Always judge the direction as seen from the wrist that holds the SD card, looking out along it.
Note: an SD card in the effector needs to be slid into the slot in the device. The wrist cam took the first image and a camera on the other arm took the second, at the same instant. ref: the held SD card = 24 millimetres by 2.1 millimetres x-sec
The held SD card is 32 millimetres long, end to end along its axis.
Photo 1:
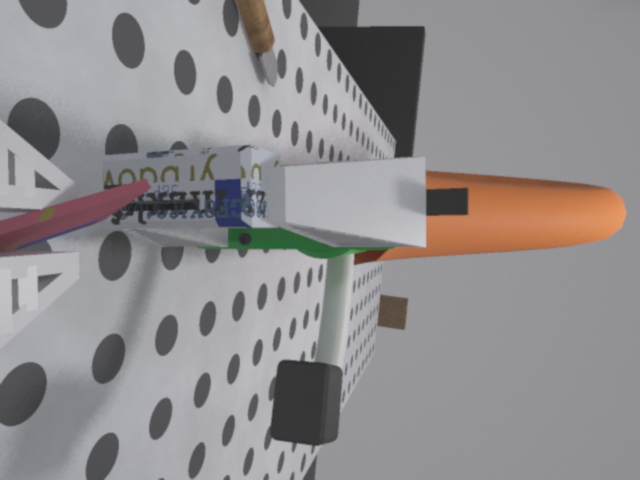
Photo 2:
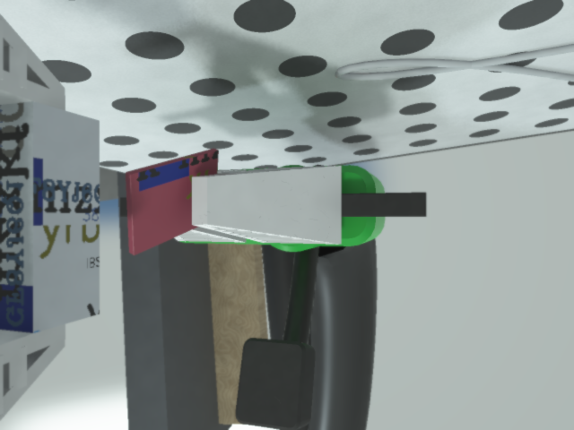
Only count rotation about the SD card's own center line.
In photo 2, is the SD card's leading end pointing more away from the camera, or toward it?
Toward
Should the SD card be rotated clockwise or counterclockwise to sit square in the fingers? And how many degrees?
Clockwise, 15.8°
